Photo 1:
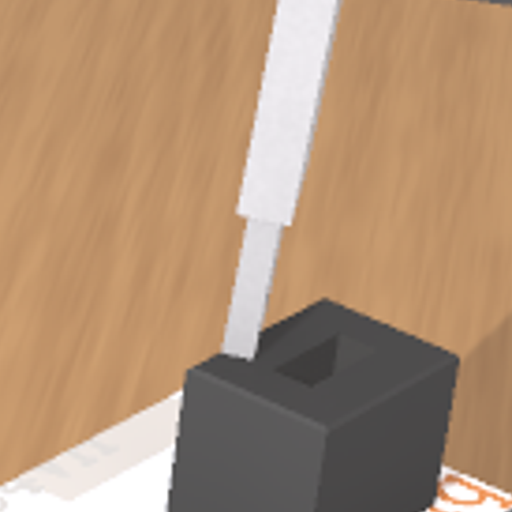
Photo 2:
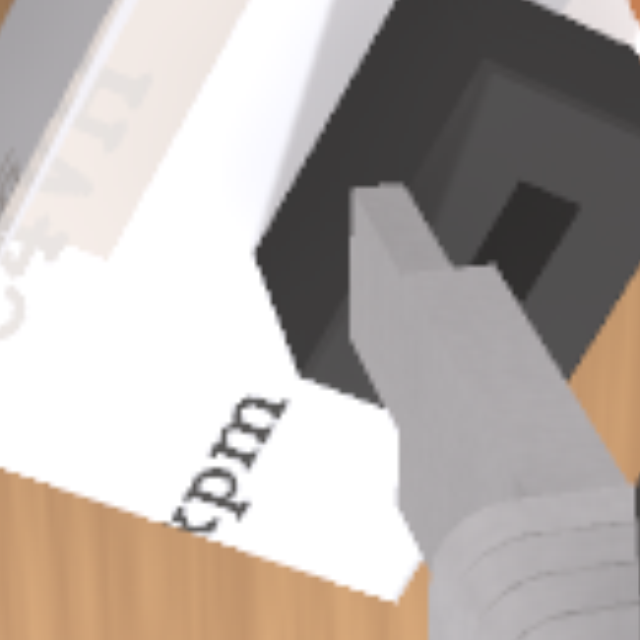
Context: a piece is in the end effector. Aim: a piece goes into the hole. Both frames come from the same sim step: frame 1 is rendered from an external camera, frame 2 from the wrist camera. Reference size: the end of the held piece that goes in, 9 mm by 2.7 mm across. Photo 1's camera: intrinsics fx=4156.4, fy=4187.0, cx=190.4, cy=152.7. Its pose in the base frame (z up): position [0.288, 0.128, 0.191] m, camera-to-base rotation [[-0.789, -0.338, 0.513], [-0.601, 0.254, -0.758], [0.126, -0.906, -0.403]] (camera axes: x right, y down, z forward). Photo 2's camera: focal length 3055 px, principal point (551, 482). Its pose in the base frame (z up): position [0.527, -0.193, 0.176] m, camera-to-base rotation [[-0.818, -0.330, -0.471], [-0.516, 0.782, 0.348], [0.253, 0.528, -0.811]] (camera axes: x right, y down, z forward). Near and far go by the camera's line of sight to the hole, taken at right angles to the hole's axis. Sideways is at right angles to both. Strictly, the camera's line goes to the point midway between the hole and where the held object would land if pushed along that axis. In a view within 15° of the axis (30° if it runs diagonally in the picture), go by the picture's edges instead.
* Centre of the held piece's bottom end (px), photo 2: (374, 258)
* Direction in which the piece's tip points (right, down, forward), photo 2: [-0.30, -0.52, 0.80]
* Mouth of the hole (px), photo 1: (325, 359)
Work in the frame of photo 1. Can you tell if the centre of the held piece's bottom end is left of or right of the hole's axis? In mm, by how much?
7.2 mm left
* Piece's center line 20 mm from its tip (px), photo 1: (286, 122)
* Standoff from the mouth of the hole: 0.2 mm
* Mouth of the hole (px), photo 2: (504, 270)
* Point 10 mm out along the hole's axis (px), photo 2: (550, 362)
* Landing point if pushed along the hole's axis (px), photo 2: (373, 256)
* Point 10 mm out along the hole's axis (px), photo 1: (341, 253)
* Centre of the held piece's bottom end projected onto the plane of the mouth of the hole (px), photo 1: (243, 337)
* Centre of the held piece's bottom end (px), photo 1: (243, 334)
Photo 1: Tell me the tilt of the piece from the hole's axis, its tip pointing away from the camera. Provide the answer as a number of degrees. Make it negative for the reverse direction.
0
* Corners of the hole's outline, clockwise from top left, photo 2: (520, 179), (582, 206), (489, 359), (427, 335)
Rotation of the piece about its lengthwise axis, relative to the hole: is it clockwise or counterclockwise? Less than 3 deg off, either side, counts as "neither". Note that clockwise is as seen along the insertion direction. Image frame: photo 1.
Counterclockwise
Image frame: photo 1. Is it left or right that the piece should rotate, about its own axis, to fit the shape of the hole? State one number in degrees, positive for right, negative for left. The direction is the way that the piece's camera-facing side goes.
-28
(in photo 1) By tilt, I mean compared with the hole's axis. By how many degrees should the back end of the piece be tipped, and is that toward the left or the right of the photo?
3°, toward the left.
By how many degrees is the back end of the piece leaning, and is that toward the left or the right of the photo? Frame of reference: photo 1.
3°, toward the right.
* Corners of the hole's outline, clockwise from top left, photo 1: (271, 369), (339, 333), (377, 350), (310, 387)
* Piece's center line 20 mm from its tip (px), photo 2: (478, 449)
